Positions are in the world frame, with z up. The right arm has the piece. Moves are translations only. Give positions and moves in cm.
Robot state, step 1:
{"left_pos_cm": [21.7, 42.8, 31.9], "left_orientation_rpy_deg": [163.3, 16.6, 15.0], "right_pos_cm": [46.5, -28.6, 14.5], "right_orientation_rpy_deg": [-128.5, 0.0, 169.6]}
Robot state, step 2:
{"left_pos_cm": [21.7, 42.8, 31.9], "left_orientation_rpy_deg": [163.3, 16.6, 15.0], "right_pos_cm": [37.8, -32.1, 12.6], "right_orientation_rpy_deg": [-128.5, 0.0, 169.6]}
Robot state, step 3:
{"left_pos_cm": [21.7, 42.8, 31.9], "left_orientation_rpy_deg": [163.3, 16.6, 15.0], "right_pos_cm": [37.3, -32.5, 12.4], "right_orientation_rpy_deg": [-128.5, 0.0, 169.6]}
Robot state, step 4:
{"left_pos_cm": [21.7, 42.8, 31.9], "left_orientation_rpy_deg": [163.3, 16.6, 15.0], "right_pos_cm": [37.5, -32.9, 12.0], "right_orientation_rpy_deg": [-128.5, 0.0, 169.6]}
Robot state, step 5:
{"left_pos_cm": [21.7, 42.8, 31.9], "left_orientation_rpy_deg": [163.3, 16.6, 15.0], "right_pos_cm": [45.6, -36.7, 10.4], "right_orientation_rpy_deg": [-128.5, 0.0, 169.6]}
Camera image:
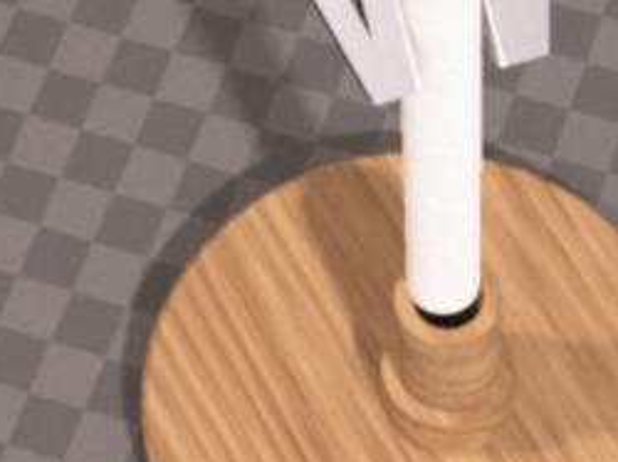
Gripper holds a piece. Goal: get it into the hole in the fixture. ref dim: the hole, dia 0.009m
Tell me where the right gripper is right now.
[45.6, -36.7, 10.4]
